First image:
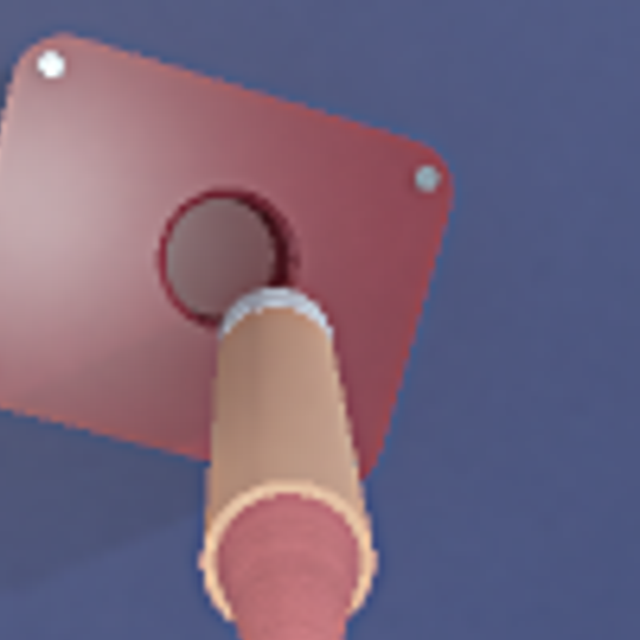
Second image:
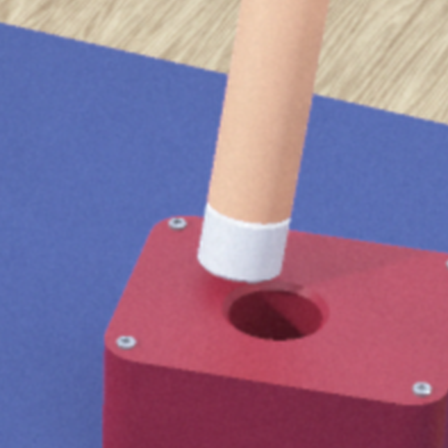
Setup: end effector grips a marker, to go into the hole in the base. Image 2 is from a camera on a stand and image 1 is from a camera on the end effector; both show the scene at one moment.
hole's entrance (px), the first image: (229, 260)
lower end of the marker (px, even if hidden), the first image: (274, 342)
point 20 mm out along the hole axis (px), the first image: (244, 264)
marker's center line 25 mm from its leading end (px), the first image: (277, 380)
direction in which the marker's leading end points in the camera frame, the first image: [-0.04, -0.33, 0.94]
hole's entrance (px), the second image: (275, 310)
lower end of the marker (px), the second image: (238, 266)
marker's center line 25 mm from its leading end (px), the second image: (256, 165)
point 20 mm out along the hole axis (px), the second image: (280, 234)
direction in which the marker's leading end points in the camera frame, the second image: [-0.13, 0.92, 0.36]
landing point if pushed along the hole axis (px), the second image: (238, 276)
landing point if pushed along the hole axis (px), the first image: (272, 341)

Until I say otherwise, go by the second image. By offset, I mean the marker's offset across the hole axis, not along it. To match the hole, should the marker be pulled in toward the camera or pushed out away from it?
Pulled in

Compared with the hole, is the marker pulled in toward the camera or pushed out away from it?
Pushed out

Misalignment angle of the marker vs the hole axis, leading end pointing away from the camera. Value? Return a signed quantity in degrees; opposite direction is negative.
-10

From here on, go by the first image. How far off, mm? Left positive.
-7.3 mm

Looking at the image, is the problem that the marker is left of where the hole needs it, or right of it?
It's right of it.

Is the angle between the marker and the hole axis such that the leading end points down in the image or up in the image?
up

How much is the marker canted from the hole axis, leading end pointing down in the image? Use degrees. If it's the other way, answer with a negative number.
-9

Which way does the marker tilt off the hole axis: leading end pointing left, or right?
right
